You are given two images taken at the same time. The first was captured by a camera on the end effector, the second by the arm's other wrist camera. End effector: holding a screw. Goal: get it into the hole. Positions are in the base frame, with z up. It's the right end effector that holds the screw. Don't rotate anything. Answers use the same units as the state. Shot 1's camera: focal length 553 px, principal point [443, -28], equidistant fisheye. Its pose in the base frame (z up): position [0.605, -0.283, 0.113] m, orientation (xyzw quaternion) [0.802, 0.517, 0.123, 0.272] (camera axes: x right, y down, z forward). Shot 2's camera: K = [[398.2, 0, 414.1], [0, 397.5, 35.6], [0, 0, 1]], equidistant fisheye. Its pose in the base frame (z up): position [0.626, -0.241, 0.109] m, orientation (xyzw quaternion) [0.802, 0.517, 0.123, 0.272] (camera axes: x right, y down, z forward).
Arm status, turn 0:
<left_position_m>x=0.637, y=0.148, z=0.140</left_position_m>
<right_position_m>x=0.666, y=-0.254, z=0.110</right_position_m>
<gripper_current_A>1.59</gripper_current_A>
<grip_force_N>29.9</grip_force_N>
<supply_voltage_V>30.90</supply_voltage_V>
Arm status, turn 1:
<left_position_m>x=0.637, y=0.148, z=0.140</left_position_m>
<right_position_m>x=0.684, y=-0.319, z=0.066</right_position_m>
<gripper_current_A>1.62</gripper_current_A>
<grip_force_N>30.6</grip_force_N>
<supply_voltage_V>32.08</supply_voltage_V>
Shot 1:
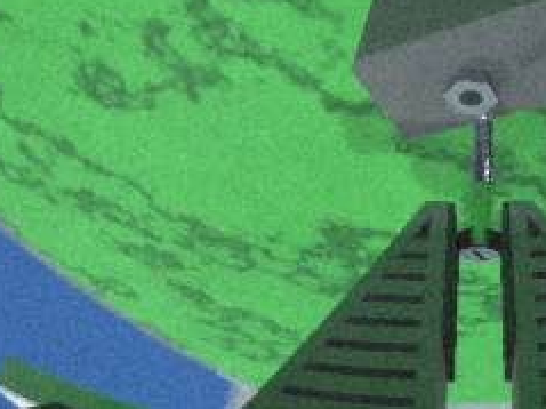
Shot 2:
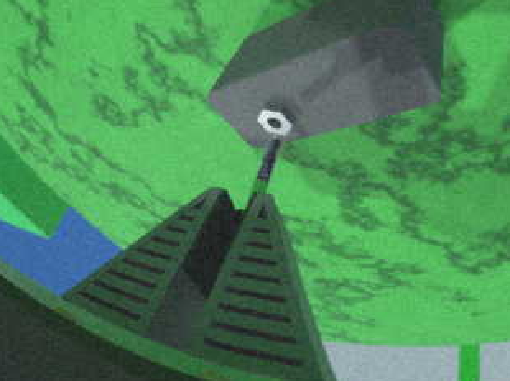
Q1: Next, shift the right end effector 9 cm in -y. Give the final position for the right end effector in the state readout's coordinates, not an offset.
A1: x=0.684, y=-0.409, z=0.066
